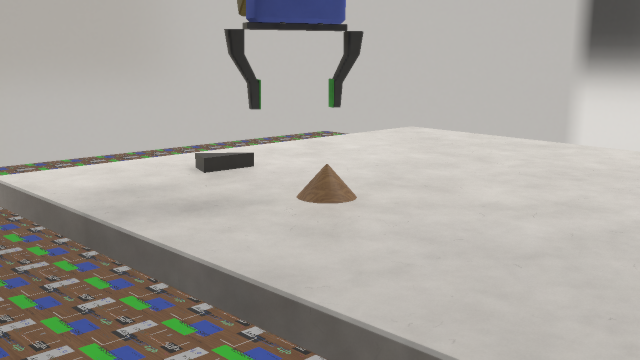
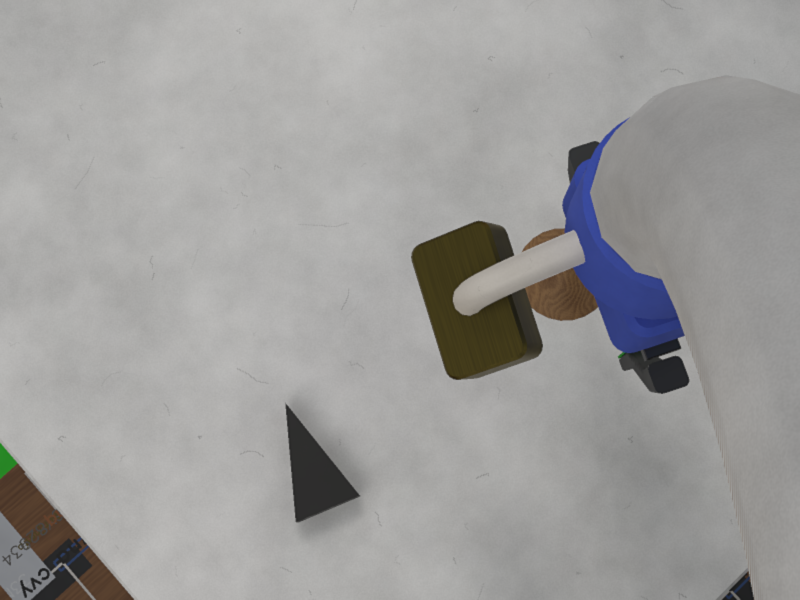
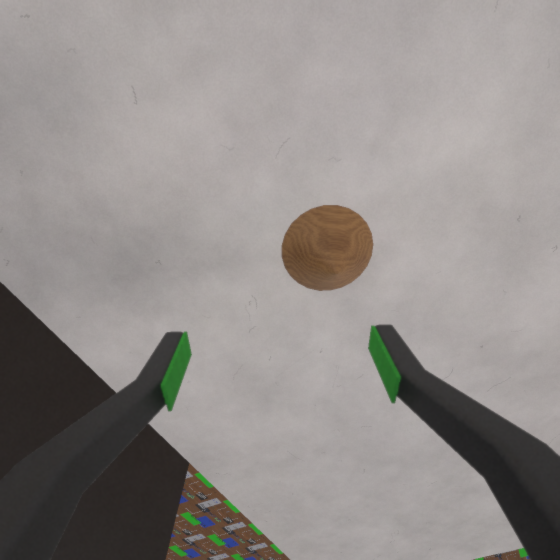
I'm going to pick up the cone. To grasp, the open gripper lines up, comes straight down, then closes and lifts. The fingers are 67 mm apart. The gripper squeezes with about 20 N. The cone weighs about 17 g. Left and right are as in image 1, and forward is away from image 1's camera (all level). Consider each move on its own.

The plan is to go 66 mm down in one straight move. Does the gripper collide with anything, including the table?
Yes

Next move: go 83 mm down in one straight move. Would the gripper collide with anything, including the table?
Yes

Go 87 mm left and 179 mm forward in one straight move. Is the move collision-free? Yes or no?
Yes
